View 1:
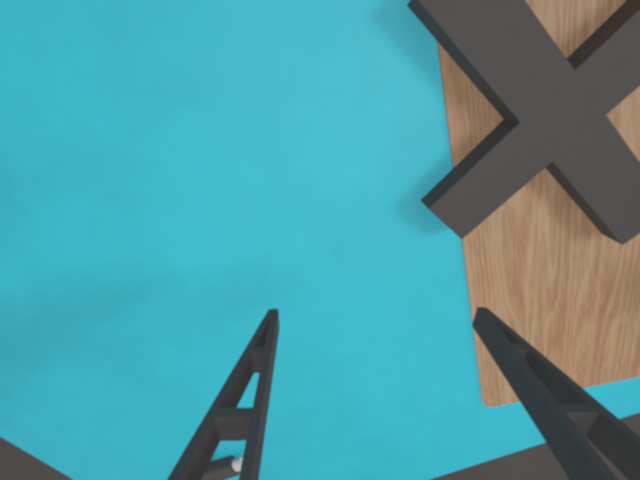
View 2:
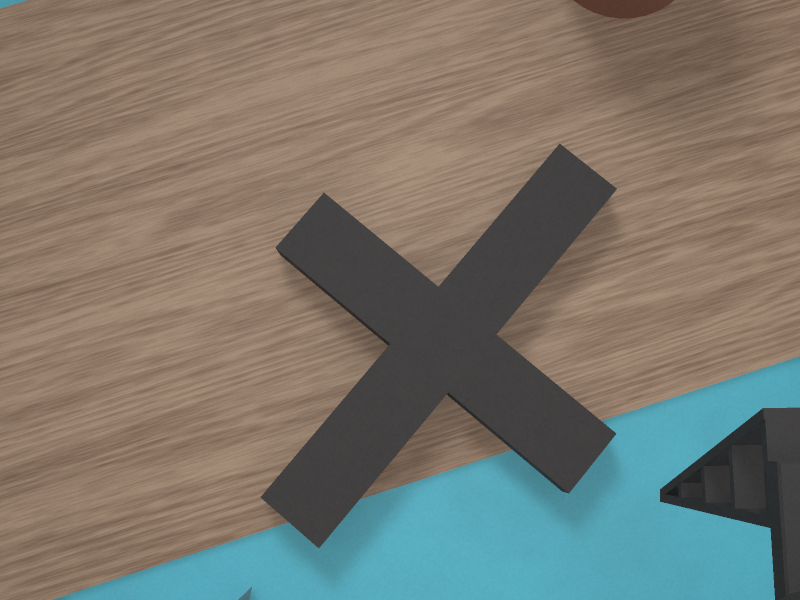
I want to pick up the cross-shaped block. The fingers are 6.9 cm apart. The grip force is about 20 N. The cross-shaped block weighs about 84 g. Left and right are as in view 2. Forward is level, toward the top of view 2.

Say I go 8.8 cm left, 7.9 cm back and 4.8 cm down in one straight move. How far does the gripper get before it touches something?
All the way
